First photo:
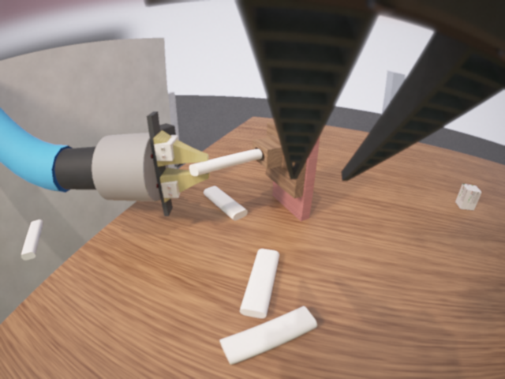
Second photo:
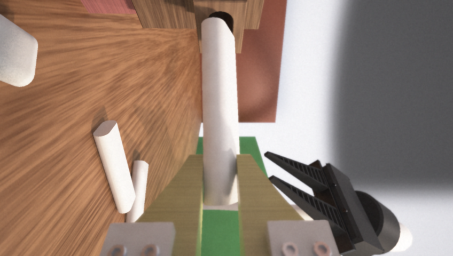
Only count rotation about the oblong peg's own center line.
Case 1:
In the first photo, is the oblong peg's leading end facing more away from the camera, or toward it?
Away
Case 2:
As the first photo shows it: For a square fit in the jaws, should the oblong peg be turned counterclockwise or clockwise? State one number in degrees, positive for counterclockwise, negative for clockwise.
-22
